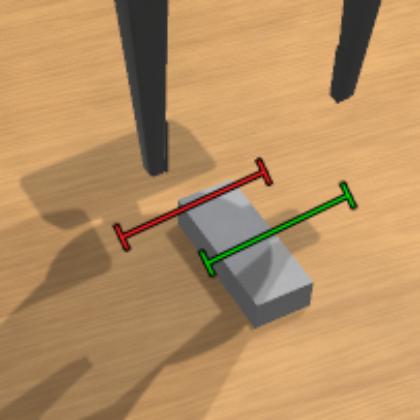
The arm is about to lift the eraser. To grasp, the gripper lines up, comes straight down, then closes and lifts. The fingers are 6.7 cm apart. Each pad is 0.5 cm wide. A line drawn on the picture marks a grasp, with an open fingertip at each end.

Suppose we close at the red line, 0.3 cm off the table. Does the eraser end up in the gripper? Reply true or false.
false
